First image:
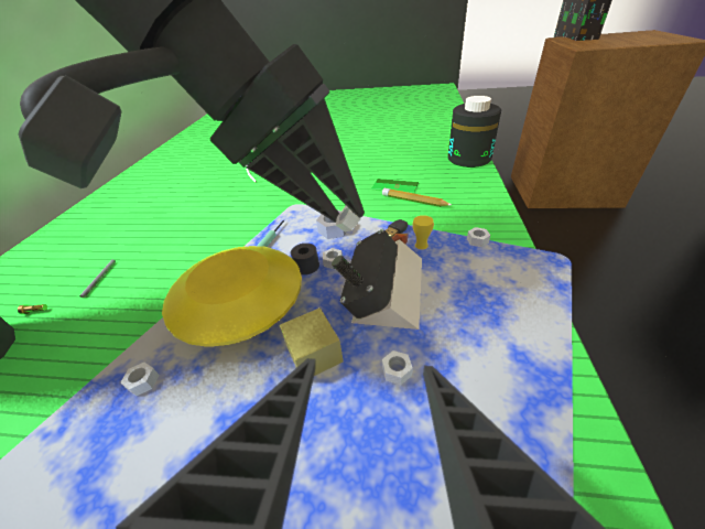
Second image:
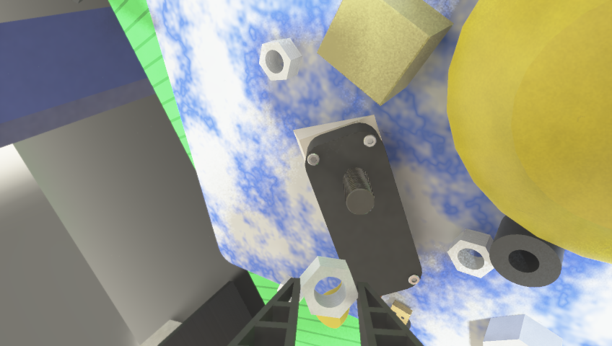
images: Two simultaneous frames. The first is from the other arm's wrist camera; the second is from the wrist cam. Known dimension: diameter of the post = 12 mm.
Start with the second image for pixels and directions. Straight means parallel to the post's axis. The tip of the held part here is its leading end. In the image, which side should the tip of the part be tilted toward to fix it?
Right

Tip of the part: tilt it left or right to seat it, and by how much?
Right by 8°

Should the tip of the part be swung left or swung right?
It should be swung right.

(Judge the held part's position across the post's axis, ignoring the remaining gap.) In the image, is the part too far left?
Yes

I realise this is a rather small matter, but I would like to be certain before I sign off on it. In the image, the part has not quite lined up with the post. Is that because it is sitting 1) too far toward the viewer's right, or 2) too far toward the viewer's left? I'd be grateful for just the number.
2

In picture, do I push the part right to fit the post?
Yes

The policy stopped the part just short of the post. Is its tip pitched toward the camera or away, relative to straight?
Its tip is pitched away from the camera.

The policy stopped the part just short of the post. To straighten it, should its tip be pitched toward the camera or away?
Its tip should be pitched toward the camera.

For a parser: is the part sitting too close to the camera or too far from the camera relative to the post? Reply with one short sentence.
It is too far from the camera.
